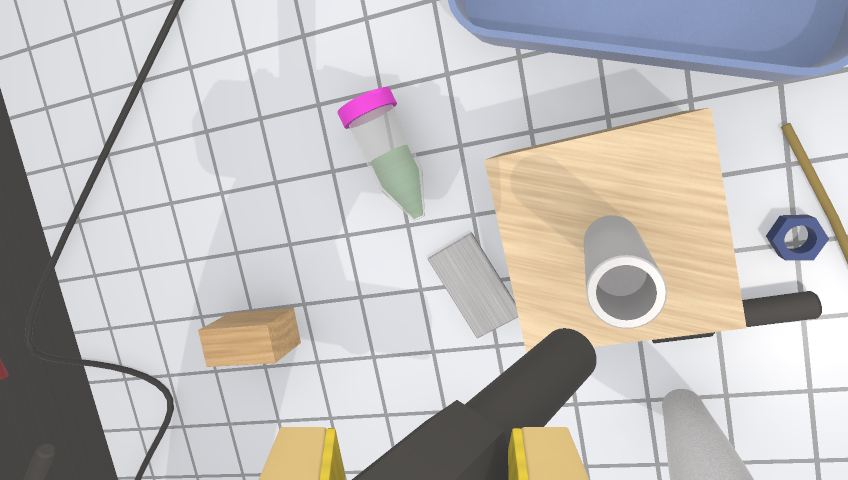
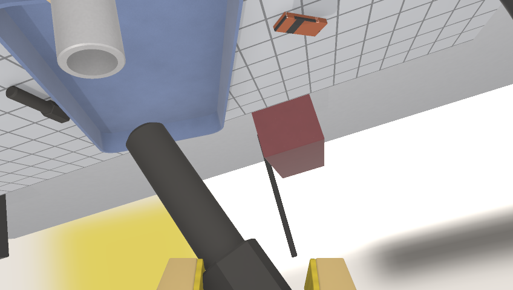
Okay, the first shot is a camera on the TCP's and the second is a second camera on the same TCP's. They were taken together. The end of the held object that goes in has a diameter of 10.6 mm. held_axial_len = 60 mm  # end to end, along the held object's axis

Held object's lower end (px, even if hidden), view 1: [572, 351]
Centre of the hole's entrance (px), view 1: [626, 292]
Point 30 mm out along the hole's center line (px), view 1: [639, 339]
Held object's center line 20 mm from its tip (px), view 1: [525, 396]
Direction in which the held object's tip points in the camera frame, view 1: [0.59, -0.22, 0.77]
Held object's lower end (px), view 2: [143, 133]
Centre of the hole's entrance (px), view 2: [93, 63]
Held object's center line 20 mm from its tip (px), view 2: [185, 195]
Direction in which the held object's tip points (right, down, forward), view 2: [-0.59, -0.75, 0.29]
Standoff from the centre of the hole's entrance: 26.8 mm
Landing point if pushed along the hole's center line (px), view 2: [127, 44]
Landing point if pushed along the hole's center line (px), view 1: [573, 308]
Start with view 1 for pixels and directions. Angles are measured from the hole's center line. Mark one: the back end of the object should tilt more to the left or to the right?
right
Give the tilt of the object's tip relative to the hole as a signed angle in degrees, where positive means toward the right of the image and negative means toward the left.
+22°
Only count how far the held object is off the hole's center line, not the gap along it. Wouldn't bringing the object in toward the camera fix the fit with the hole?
Yes
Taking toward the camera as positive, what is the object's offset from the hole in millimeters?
-2.8 mm
